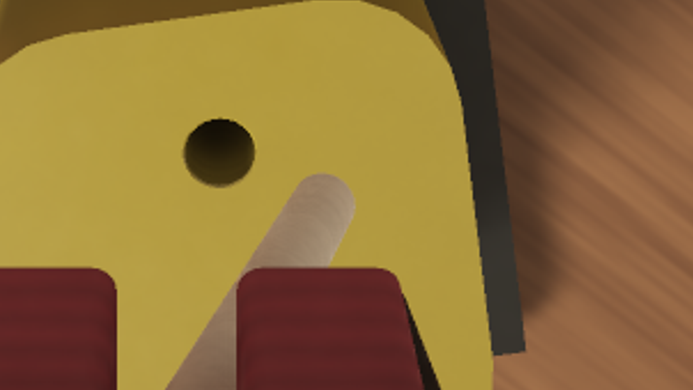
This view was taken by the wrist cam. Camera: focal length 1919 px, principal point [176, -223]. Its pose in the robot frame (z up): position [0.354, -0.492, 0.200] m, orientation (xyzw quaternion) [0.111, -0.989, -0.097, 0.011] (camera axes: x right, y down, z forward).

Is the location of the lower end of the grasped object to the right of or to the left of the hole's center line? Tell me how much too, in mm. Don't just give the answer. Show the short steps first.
Tip at [323, 204], hole at [220, 152]
Gap along the axis ≈ 19.4 mm
Pushed straight in, it lands at [307, 113]
Its miss has a component of 90.8 px right
Scale that way ≈ 11.32 px/mm
Offset = 90.8 / 11.32 = 8.0 mm
=> right, 8.0 mm

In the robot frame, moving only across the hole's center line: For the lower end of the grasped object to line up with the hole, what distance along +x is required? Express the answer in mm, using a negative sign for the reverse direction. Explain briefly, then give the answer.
Move right ≈ -8.0 mm, along [-0.94, -0.34, 0.00]
Move to the far side ≈ 2.7 mm, along [-0.34, 0.94, 0.00]
x: -8.0 × -0.94 + 2.7 × -0.34 = 6.6 mm
=> 6.6

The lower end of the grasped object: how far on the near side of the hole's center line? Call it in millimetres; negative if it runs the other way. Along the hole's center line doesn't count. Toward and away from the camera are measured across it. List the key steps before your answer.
Tip at [323, 204], hole at [220, 152]
Gap along the axis ≈ 19.4 mm
Pushed straight in, it lands at [307, 113]
Its miss has a component of 28.8 px to the near side
Scale that way ≈ 10.69 px/mm
Offset = 28.8 / 10.69 = 2.7 mm
=> 2.7

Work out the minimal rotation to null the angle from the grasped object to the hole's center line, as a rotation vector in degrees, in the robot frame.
[-5, -15, 0]

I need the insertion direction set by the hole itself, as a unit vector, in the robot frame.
[0.00, 0.00, -1.00]

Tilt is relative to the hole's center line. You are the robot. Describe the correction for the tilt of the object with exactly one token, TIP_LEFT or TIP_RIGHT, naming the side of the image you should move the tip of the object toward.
TIP_LEFT

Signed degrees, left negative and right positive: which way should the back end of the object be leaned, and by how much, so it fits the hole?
+12°

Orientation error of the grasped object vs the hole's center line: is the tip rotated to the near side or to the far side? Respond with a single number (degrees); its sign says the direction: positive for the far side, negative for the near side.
10

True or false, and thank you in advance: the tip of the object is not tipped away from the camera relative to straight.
False

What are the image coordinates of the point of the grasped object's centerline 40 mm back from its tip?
[220, 384]

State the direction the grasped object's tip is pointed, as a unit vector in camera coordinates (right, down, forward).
[0.22, -0.04, 0.97]
